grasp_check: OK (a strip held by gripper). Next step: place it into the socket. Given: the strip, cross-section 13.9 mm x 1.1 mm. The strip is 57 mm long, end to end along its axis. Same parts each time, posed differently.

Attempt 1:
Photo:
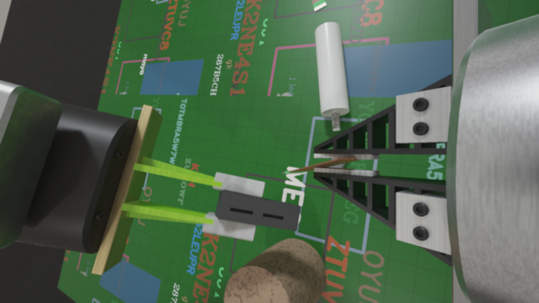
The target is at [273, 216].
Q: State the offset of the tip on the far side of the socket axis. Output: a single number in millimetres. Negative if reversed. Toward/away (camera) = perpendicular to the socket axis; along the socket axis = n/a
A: 4.4

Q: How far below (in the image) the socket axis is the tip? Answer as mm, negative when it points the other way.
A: -30.0

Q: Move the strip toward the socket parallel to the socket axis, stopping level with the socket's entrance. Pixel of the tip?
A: [289, 172]

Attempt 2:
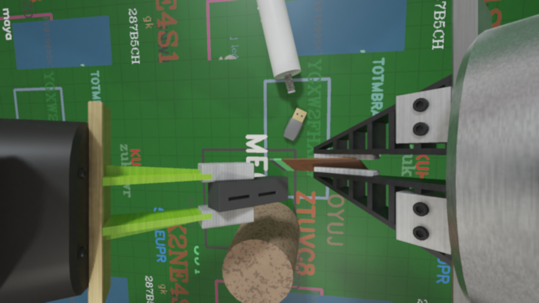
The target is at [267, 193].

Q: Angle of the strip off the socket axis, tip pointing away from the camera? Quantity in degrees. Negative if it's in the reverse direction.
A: -4.7

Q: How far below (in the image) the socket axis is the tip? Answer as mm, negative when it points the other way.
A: -19.2

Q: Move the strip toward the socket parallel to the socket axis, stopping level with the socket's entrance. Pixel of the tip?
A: [268, 164]

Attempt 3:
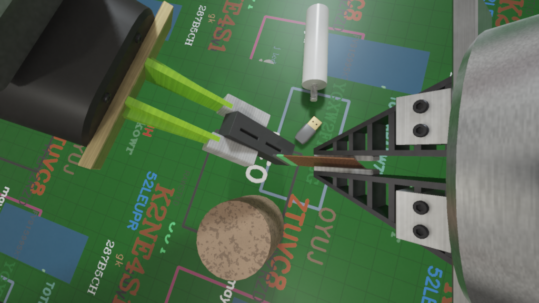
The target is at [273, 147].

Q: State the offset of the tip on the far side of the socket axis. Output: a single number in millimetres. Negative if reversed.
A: -3.5

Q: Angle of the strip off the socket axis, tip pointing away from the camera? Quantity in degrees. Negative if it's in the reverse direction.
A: 0.8

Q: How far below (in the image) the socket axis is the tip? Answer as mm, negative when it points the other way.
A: 8.1

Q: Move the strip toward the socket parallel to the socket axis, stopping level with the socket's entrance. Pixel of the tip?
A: [269, 159]

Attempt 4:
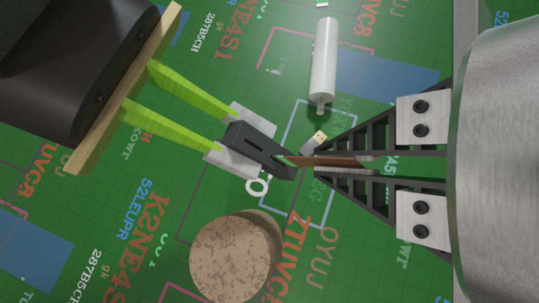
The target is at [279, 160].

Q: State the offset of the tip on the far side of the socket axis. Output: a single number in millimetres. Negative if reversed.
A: 0.2

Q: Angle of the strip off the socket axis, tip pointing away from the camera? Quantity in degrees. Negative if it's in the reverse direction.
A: 0.3

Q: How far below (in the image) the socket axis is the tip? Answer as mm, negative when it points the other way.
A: -0.2

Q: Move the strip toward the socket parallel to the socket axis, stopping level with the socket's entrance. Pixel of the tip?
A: [279, 160]

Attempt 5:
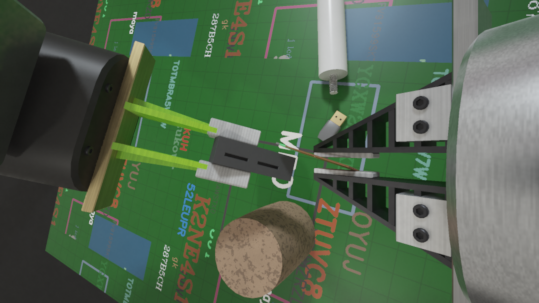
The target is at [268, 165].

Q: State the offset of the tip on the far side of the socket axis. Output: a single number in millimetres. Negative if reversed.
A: 9.1

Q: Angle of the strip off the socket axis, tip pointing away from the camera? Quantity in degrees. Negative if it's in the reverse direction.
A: -10.6

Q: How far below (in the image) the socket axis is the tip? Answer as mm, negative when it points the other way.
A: -12.8

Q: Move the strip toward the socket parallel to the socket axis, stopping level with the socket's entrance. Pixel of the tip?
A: [282, 146]

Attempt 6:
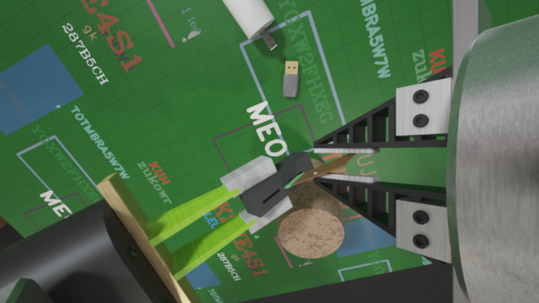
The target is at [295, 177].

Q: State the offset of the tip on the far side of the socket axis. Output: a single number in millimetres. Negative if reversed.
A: -4.7

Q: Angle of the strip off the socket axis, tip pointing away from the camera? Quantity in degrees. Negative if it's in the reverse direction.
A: 12.3

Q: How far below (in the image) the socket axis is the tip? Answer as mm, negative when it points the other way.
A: 3.8

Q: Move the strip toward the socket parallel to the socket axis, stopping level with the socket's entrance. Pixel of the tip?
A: [289, 182]

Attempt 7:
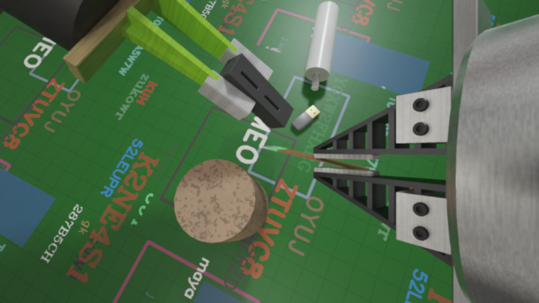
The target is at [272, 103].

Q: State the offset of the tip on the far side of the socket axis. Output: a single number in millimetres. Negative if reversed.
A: -16.3

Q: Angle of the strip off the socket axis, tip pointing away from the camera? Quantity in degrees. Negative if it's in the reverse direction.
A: -18.0

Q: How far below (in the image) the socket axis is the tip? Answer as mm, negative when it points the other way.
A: 26.9

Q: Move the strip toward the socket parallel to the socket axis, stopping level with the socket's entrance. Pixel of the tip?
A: [257, 146]

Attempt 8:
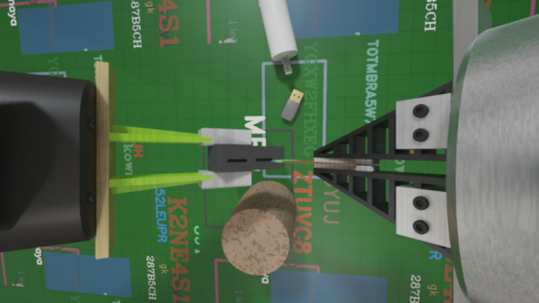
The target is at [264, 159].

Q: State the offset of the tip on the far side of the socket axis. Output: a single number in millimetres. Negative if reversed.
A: 0.0

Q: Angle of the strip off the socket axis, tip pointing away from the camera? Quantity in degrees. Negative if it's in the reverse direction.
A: 0.0

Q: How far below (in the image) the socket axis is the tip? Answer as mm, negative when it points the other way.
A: 0.0

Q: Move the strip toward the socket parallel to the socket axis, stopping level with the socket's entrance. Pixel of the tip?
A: [264, 159]
